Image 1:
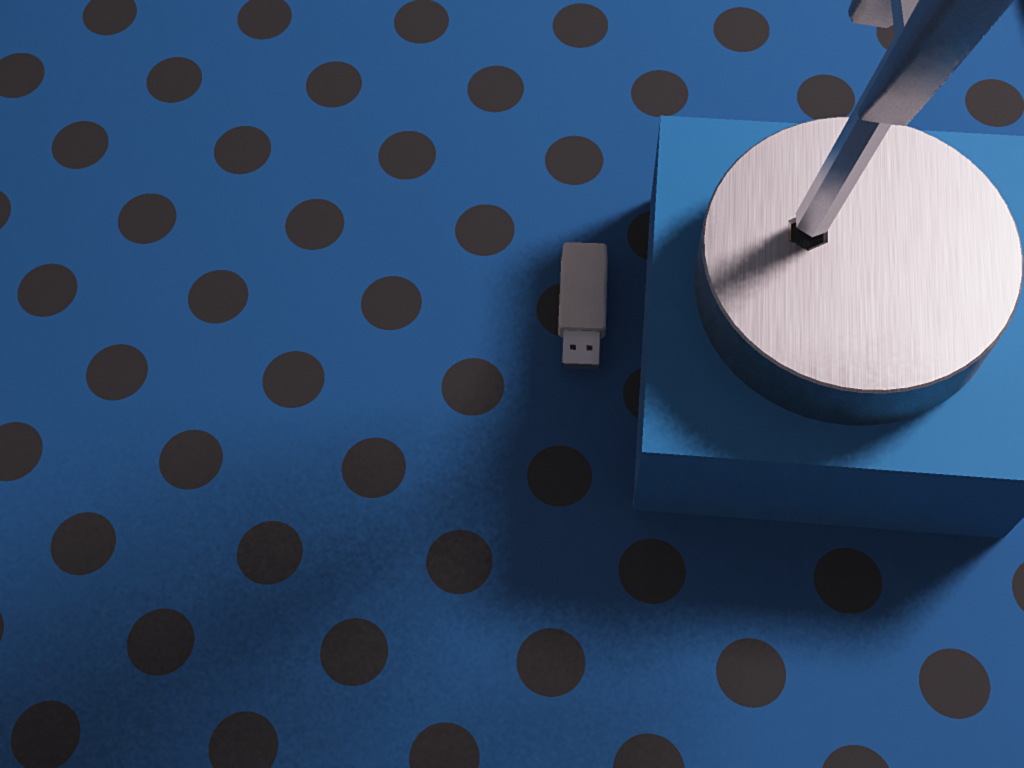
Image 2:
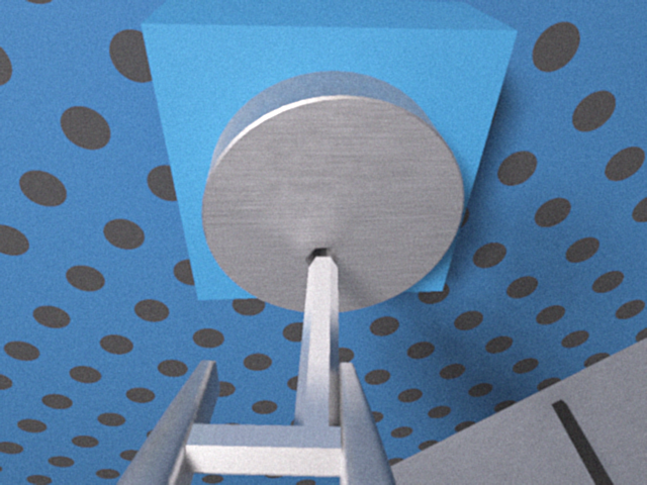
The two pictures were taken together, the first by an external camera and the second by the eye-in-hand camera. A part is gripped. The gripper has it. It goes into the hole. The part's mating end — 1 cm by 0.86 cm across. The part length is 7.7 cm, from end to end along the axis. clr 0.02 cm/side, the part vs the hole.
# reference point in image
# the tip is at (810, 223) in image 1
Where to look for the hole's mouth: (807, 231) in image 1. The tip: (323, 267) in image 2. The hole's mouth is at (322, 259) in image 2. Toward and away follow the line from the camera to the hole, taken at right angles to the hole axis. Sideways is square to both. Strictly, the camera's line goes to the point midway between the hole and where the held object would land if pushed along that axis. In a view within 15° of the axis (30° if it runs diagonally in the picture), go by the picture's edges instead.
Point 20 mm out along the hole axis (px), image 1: (820, 192)
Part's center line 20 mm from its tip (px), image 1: (836, 178)
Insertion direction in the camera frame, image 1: [0.04, 0.41, 0.91]
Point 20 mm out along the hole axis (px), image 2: (327, 299)
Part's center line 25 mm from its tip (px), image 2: (321, 310)
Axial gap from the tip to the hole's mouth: 4.1 mm
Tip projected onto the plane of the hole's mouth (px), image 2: (322, 259)
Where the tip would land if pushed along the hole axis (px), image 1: (807, 231)
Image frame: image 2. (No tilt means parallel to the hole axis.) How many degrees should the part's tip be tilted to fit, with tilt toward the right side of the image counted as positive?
-5.2°
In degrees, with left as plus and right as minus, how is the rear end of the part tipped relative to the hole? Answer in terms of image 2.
+5.2°
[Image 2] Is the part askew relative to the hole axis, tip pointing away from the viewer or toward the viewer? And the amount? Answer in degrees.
11.0° away
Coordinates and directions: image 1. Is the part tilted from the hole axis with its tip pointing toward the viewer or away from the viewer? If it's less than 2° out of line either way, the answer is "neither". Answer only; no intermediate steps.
Toward
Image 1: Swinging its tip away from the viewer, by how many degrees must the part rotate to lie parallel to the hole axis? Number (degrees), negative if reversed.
9.1
